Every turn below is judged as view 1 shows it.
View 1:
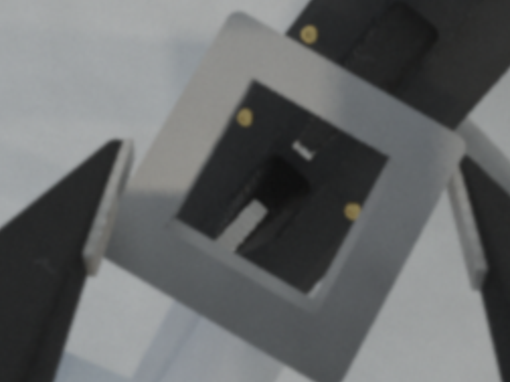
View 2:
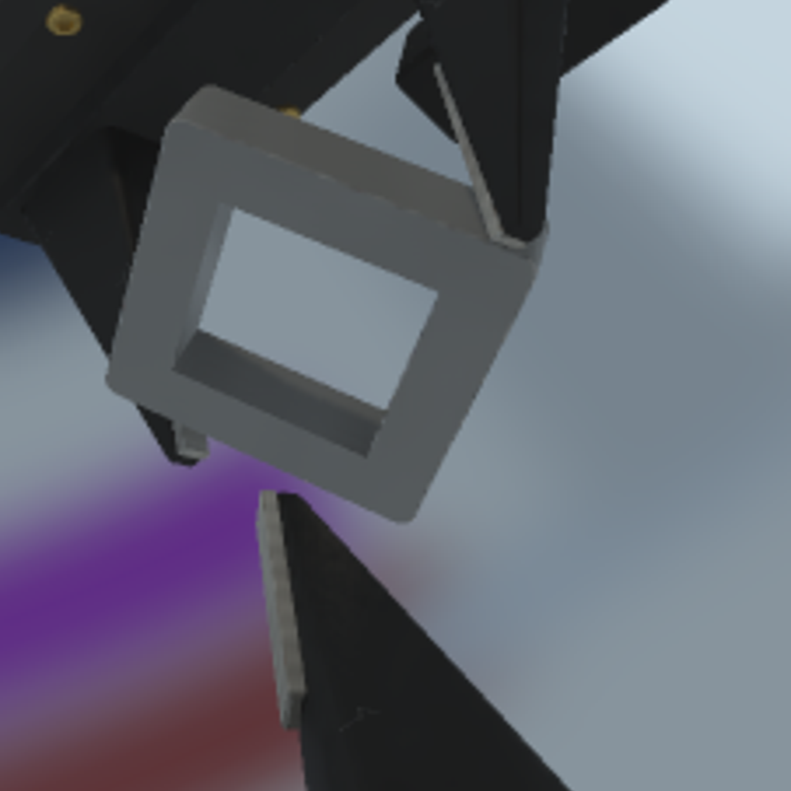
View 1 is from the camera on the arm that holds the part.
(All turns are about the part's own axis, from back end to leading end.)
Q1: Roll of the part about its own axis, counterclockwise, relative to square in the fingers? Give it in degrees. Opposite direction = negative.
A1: -27
